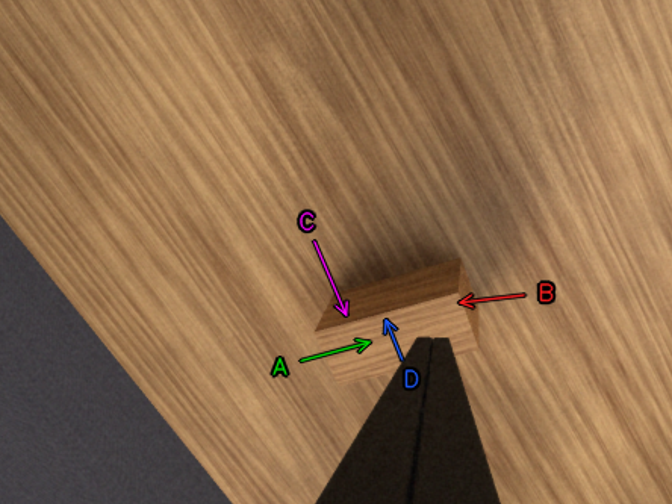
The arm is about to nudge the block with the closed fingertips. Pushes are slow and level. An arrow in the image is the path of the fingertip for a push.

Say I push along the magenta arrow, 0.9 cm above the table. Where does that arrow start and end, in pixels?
From (314, 241) to (346, 314)

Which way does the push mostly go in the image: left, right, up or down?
down

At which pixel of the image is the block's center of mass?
(401, 319)

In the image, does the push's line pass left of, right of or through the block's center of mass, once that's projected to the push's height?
Left of it

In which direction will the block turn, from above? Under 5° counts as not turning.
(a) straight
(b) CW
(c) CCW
c
